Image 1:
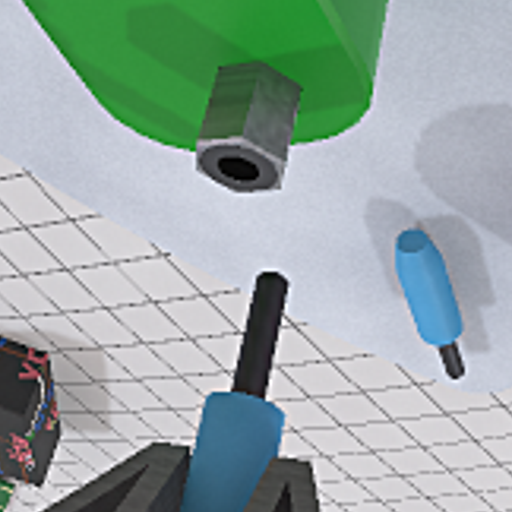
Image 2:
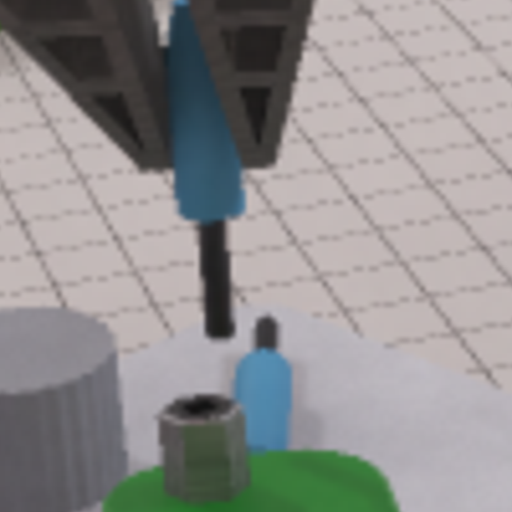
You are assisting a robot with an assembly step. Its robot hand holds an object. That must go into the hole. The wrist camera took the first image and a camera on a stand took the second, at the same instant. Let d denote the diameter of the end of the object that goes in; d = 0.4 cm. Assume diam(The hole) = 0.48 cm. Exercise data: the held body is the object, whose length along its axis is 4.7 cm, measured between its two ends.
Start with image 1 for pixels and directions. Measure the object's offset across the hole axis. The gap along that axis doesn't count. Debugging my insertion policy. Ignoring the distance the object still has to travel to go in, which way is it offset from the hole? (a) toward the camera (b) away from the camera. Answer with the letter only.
b
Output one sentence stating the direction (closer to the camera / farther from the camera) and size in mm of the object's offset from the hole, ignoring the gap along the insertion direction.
The object is 19 mm farther from the camera.
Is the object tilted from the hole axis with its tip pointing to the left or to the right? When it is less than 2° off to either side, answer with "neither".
neither
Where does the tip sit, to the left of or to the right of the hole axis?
right
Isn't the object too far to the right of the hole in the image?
Yes
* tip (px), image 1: (273, 276)
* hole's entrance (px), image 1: (238, 168)
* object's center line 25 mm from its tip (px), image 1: (233, 463)
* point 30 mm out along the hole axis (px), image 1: (179, 418)
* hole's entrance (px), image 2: (199, 407)
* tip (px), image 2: (220, 337)
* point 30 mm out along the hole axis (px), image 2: (178, 186)
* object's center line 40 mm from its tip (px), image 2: (199, 51)
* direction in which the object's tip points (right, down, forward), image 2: [0.10, 0.96, 0.27]
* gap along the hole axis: 2 mm
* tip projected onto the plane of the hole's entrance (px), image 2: (221, 353)
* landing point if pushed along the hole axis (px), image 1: (276, 262)
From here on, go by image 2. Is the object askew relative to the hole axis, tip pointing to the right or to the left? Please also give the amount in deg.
left, 1°
